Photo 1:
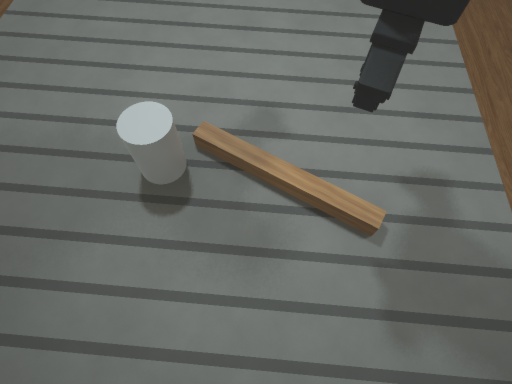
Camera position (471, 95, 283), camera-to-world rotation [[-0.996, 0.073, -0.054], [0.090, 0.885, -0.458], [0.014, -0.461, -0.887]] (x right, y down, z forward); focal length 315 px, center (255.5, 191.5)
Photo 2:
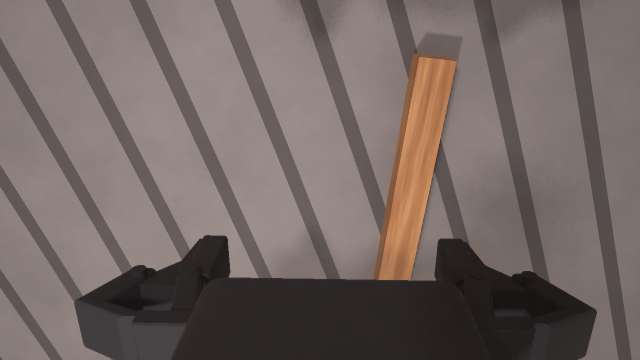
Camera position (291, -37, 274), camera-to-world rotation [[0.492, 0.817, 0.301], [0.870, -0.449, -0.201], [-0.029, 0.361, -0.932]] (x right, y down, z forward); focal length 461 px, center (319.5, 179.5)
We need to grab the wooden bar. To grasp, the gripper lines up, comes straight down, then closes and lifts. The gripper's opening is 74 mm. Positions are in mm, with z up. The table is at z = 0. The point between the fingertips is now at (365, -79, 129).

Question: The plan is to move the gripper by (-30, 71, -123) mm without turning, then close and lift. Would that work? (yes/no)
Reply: yes

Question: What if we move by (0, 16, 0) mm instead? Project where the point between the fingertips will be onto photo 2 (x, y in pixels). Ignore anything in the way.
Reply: (372, 236)

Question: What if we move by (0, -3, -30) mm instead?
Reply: (326, 222)

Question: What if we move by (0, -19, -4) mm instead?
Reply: (288, 271)

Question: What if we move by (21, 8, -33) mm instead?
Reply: (371, 246)

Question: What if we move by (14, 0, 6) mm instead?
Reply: (350, 295)

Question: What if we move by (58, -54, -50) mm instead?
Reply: (294, 335)

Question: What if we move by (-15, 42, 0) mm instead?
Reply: (421, 167)

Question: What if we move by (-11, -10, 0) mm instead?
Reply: (293, 244)
